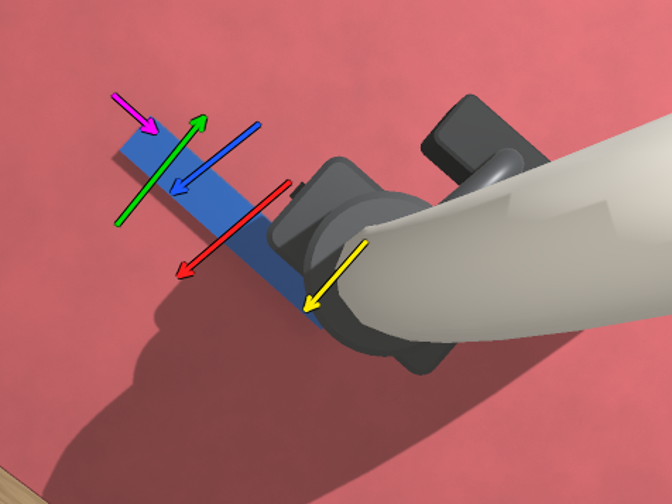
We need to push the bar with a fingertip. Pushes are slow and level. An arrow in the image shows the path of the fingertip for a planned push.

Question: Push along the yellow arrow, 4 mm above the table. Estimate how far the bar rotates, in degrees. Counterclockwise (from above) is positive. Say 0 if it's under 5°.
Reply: -20
